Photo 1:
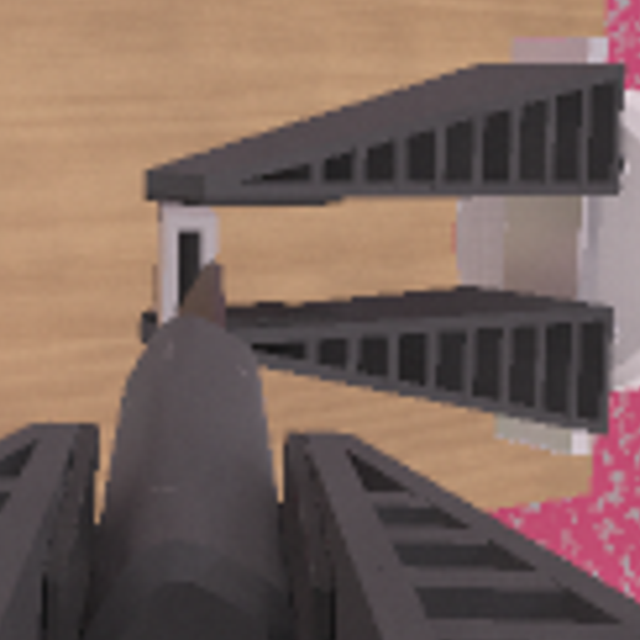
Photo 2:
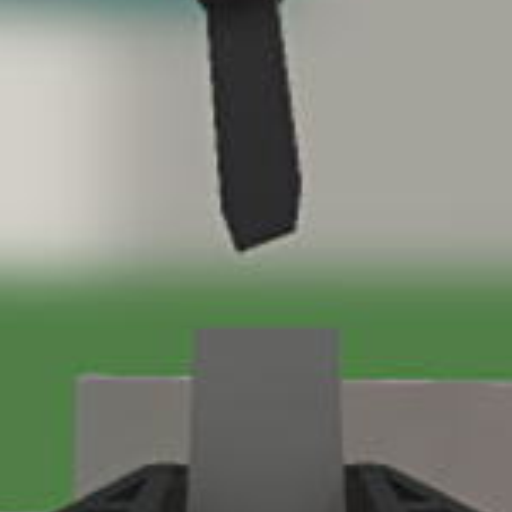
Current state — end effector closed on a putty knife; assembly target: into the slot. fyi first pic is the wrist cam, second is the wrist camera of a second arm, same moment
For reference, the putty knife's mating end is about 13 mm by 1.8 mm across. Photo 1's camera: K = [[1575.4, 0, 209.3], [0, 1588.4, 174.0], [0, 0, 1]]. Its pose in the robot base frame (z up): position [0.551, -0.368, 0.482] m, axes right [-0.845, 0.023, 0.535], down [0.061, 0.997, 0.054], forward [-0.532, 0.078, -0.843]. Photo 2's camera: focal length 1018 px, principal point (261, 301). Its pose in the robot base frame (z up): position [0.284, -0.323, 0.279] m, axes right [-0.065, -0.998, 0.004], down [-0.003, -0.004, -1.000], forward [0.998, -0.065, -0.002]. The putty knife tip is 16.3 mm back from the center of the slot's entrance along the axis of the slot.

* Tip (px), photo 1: (193, 290)
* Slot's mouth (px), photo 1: (189, 278)
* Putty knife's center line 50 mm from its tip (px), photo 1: (191, 379)
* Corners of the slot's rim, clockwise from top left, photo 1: (179, 229), (203, 230), (199, 326), (176, 325)
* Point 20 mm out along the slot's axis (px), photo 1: (196, 294)
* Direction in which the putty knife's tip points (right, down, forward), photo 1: [-0.01, -0.13, 0.99]
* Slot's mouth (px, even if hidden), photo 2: (265, 341)
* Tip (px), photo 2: (265, 241)
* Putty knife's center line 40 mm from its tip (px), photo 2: (245, 44)
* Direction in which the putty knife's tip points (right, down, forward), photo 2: [0.08, 0.85, -0.52]
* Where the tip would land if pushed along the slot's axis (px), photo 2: (265, 341)
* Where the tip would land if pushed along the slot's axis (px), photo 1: (187, 277)
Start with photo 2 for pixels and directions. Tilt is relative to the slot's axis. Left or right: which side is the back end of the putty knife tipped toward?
Left
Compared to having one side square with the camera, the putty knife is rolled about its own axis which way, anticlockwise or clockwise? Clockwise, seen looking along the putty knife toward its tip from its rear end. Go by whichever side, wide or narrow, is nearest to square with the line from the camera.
Clockwise
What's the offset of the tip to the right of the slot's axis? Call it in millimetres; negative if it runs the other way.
0.0
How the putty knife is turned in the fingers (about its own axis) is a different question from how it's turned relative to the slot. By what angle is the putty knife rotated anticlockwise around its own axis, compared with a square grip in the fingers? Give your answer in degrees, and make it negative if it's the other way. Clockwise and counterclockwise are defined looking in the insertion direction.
-28
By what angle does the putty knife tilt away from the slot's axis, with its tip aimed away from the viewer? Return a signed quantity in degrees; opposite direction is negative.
-3
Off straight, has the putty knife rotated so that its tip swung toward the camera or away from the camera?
Toward the camera
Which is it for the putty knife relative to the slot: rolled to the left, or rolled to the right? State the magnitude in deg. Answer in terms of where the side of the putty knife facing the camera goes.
Left, 28°
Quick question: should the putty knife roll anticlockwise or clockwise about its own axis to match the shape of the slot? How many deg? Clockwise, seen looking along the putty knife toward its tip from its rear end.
Anticlockwise, 28°
